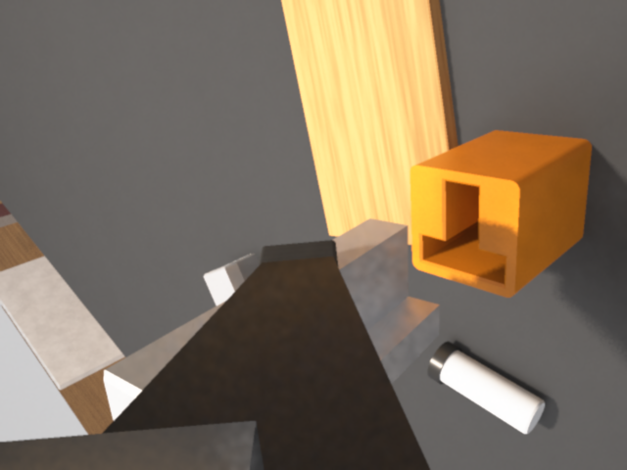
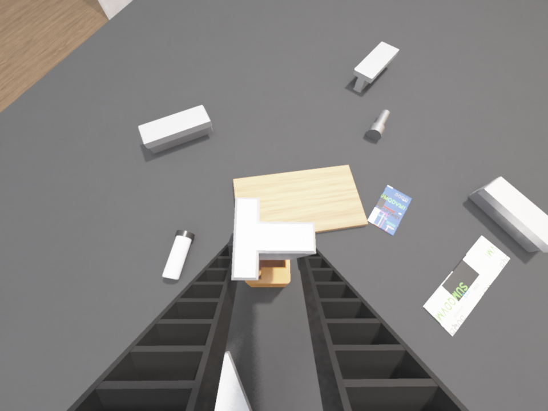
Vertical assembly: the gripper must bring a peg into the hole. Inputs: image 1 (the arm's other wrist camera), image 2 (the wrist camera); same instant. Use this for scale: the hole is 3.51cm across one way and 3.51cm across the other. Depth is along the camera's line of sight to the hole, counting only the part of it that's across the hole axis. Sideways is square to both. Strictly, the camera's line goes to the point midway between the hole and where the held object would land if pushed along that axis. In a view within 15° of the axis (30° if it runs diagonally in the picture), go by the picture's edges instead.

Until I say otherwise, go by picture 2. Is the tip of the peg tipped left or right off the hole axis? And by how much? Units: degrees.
2° left
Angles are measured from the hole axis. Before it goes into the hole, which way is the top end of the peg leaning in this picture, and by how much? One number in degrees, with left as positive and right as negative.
-2°
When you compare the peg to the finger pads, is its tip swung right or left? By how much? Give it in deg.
2° left
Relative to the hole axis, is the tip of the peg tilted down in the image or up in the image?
up
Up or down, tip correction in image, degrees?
Down 8°
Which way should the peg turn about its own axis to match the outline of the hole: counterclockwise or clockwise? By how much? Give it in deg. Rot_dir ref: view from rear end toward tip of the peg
0°
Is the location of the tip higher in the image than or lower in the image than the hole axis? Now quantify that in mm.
0 mm
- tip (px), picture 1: (391, 271)
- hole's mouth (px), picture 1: (460, 229)
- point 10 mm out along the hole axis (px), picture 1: (445, 239)
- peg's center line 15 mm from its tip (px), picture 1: (366, 290)
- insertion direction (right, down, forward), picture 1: [0.70, -0.33, 0.63]
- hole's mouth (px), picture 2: (267, 260)
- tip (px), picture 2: (267, 251)
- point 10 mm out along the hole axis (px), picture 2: (267, 258)
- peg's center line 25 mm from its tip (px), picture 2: (268, 249)
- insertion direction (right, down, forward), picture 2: [-0.02, 0.40, 0.92]
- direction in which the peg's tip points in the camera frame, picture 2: [-0.06, 0.26, 0.96]
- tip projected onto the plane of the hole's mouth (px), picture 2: (267, 260)
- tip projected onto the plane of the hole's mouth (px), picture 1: (460, 229)
